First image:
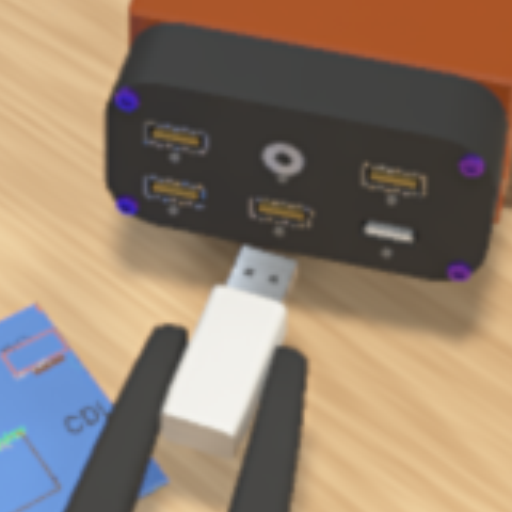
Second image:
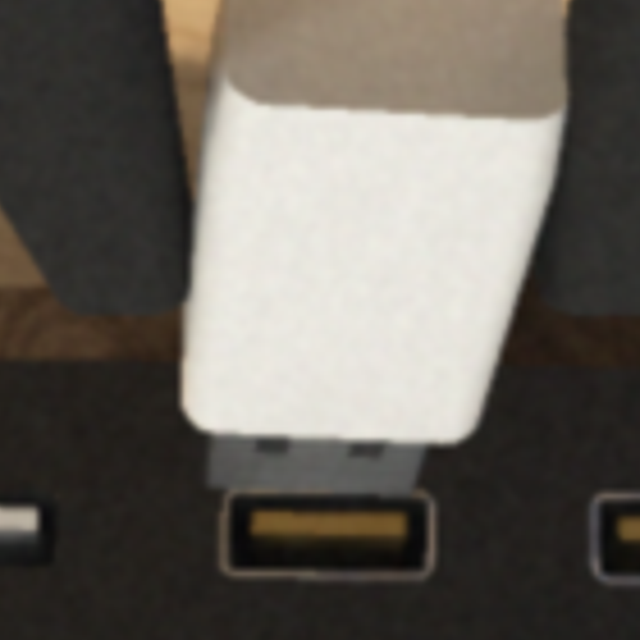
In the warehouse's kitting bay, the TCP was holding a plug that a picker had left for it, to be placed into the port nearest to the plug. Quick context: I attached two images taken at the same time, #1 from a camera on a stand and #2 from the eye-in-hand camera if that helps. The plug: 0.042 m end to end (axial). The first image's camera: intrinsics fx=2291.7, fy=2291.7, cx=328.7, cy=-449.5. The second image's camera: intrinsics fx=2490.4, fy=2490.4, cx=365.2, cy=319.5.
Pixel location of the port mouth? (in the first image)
[280, 212]

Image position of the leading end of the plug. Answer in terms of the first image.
[270, 259]

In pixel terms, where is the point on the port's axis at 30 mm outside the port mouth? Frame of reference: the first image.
[246, 323]

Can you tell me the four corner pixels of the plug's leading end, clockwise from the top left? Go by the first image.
[243, 245], [297, 261], [298, 274], [243, 258]

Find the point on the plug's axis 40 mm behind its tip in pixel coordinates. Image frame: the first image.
[201, 427]

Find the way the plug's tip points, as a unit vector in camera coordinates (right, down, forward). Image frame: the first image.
[0.32, -0.58, 0.75]

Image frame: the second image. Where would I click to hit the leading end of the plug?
[310, 458]

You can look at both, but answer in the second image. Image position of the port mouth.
[327, 533]

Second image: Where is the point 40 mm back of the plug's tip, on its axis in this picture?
[391, 51]

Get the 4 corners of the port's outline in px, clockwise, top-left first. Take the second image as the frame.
[228, 492], [428, 495], [428, 574], [225, 571]

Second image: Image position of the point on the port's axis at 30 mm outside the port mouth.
[319, 350]

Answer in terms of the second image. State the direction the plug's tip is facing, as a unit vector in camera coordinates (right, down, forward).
[-0.11, 0.50, 0.86]

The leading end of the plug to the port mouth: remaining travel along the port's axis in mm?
12.6 mm

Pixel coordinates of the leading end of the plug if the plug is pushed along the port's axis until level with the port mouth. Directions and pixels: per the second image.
[314, 527]

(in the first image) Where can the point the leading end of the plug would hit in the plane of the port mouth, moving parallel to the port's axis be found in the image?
[284, 214]

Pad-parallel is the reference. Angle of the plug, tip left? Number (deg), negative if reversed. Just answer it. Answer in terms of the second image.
6

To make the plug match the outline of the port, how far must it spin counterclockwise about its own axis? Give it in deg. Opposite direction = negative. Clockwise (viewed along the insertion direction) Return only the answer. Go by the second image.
-1

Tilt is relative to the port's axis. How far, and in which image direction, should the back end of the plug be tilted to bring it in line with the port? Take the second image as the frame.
7° to the left

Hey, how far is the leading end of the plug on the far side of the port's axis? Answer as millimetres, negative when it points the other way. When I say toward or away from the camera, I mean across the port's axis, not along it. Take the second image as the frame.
0.4

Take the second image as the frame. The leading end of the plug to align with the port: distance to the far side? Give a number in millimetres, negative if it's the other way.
-0.4

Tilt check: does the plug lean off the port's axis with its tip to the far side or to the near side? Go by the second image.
near side

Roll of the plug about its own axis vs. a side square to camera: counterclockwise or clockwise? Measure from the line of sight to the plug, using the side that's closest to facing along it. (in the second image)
counterclockwise

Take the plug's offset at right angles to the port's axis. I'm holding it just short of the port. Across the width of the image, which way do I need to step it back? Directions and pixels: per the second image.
To the right.

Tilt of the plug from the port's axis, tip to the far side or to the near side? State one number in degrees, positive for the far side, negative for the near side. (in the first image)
-8
